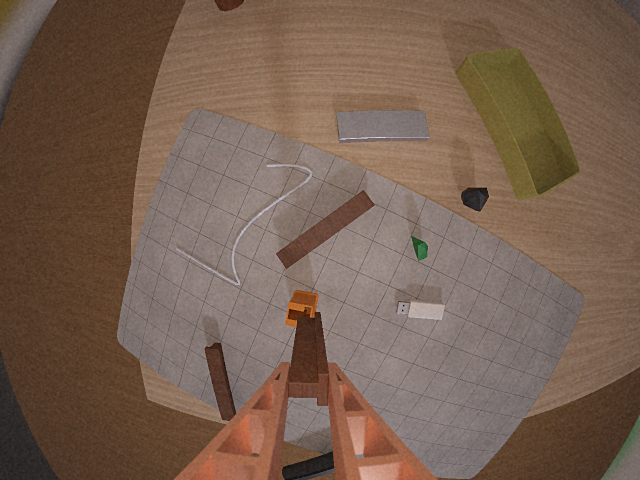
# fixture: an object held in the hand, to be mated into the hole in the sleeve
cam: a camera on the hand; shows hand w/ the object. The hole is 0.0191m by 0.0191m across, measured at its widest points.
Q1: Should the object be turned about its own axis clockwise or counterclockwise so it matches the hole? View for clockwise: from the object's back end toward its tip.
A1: Clockwise
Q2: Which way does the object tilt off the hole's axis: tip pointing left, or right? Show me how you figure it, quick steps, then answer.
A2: Tip at [309, 322]
50 mm back along its center line: [308, 346]
If it were straight, that would be at [301, 347]
The difference has a component of 6.5 px right
At about 1.59 px/mm, that's 6.5 / 1.59 = 4.1 mm
Its back end leans asin(4.1 / 50) = 5° that way, so its tip points left
Answer: Left
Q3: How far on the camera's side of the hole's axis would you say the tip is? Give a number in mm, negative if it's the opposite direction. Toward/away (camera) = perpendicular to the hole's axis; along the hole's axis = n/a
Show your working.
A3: Tip at [309, 322], hole at [298, 315]
Gap along the axis ≈ 16.7 mm
Pushed straight in, it lands at [310, 315]
Its miss has a component of 4.1 px towards the camera
Scale that way ≈ 1.08 px/mm
Offset = 4.1 / 1.08 = 3.8 mm
Answer: 3.8
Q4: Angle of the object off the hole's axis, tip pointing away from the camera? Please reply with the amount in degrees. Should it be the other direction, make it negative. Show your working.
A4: If it were straight, the object would be seen about 20° from end-on
It's seen about 18° from end-on
Its back end leans 20 - 18 = 2° towards the camera, so its tip points away from the camera
Answer: 2
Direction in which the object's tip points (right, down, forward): [-0.01, -0.01, 1.00]
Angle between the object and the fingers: 0°
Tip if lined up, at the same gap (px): [296, 322]
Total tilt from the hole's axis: 5°
